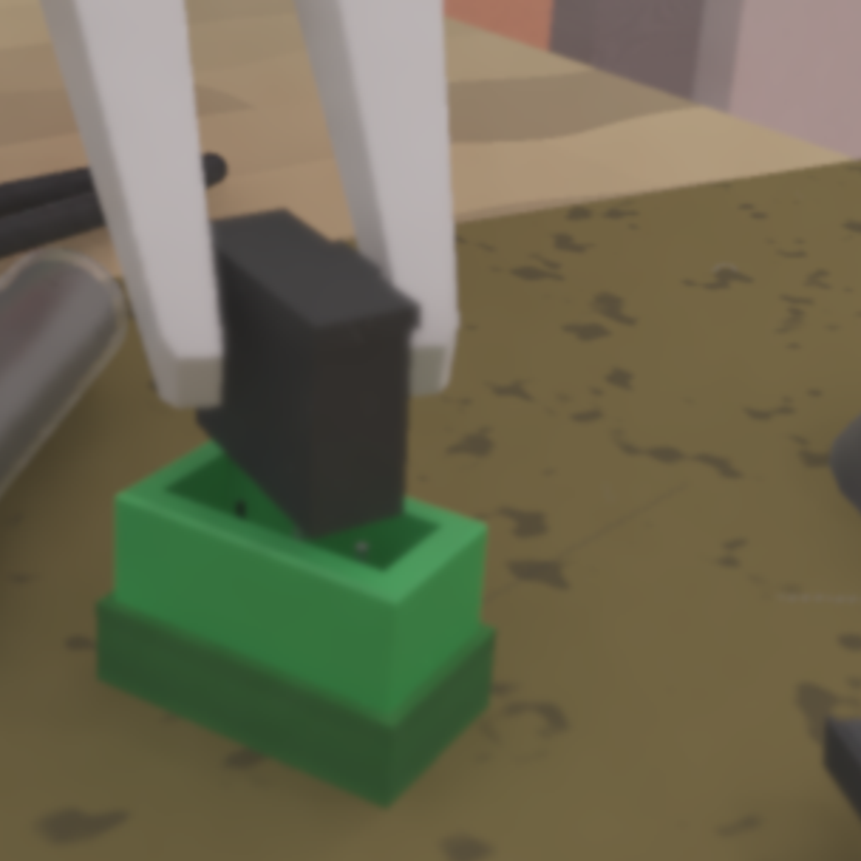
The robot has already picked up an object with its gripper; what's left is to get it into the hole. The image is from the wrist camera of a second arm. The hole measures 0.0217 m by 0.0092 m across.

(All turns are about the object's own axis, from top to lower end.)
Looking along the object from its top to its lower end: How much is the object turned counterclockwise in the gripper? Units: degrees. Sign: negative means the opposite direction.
19.8
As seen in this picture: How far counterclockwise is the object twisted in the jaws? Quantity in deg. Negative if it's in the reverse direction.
19.8
